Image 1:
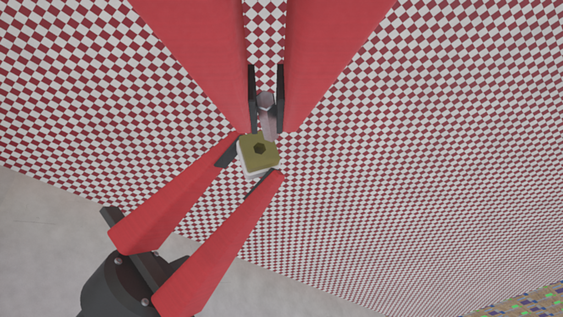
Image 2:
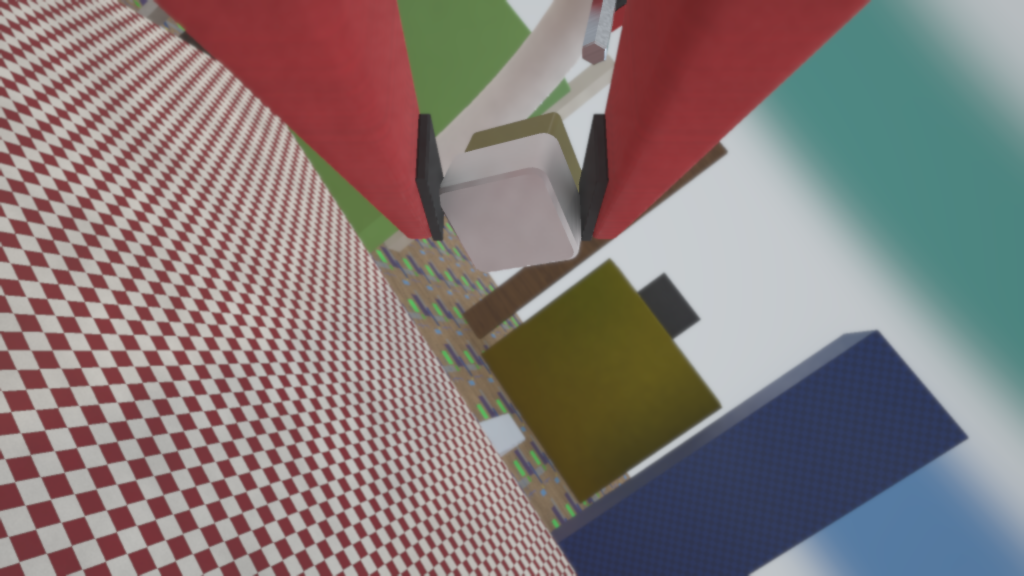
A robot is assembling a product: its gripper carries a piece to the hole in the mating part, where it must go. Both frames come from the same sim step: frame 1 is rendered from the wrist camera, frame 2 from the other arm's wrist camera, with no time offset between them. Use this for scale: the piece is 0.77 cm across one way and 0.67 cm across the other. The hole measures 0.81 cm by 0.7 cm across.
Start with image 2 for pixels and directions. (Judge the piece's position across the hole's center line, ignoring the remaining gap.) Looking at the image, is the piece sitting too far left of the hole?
No
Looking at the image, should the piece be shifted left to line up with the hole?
Yes
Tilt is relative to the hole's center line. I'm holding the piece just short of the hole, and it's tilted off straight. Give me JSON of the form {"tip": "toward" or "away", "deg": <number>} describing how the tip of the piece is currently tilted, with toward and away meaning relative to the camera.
{"tip": "away", "deg": 9}
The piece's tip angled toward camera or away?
away
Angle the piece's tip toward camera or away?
toward
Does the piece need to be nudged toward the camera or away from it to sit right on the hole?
Away from it
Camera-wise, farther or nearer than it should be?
Nearer
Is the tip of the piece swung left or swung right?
It's swung right.
